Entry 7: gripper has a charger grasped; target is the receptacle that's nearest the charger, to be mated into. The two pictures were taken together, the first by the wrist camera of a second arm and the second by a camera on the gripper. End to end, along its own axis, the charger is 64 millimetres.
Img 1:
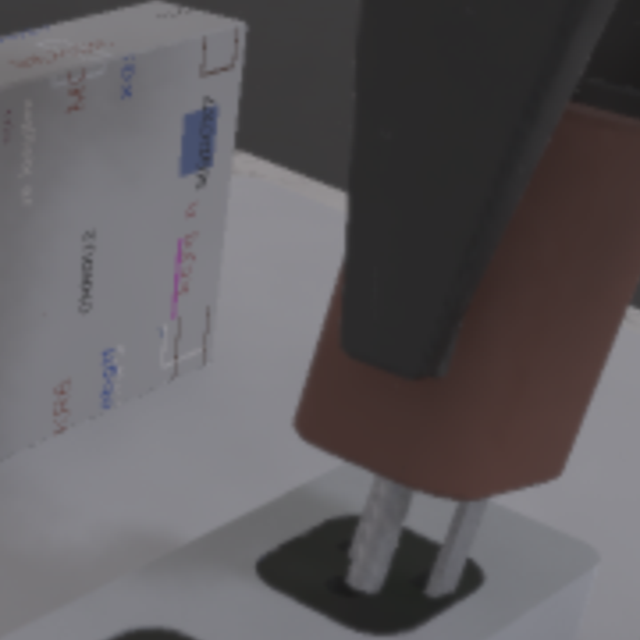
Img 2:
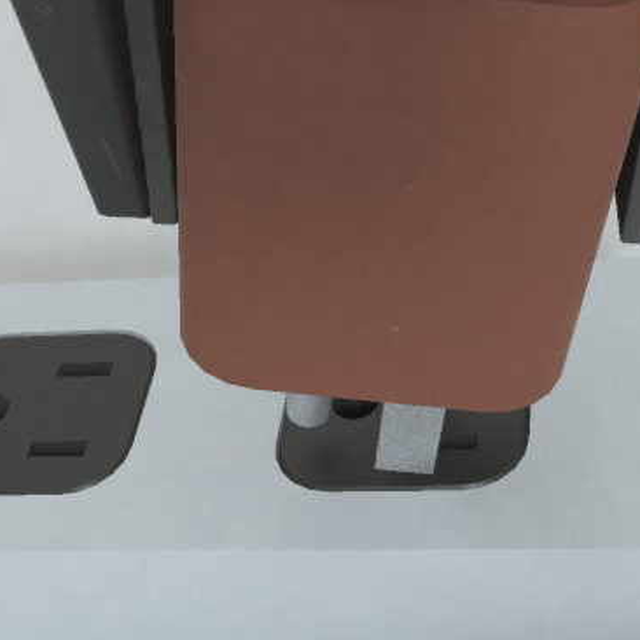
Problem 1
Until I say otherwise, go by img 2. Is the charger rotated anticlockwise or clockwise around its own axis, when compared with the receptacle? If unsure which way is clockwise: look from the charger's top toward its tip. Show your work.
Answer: Across its tip, its midline runs from (287, 411) to (433, 425)
Matched to the receptacle, that would run from (287, 407) to (432, 429)
So it's rolled about 4° anticlockwise
=> anticlockwise
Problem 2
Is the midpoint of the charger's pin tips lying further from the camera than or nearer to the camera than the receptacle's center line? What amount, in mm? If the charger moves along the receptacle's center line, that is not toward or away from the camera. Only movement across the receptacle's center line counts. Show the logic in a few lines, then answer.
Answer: Img 2: tip at (360, 418), receptacle at (405, 400)
Img 1: tip at (382, 581), receptacle at (370, 571)
Let g be the gap along the axis, d the offset away from img 2's camera, and s the offset to the right in img 2
s ≈ -5.5 mm
In img 2 it looks -0.9 mm out along the axis: 0.68 g + 0.73 d + 0.02 s = -0.9
In img 1 it looks 1.9 mm across the axis (right is positive): -0.97 d + 0.25 s = 1.9
Solving: g = 2.5 mm, d = -3.4 mm
=> nearer, 3.4 mm
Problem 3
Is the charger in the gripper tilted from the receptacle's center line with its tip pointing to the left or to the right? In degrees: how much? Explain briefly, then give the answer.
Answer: Tip at (360, 418)
50 mm back along its center line: (408, 46)
If it were straight, that would be at (260, 38)
The difference has a component of 142.0 px to the right
At about 11.67 px/mm, that's 142.0 / 11.67 = 12.2 mm
Its top leans asin(12.2 / 50) = 14° that way, so its tip points to the left
=> left, 14°
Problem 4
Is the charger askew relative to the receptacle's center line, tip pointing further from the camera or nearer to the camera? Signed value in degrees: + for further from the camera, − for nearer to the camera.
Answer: 5
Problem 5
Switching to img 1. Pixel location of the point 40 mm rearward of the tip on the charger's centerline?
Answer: (482, 297)
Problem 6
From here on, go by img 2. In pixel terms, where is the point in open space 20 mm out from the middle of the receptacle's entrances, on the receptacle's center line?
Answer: (377, 272)
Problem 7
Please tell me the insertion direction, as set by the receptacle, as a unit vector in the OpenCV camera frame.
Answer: [0.16, 0.68, 0.71]
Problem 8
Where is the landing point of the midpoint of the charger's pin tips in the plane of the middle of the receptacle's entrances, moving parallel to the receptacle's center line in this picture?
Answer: (364, 433)
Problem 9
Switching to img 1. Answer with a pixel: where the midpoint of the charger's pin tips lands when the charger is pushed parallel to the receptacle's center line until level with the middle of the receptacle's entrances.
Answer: (379, 596)
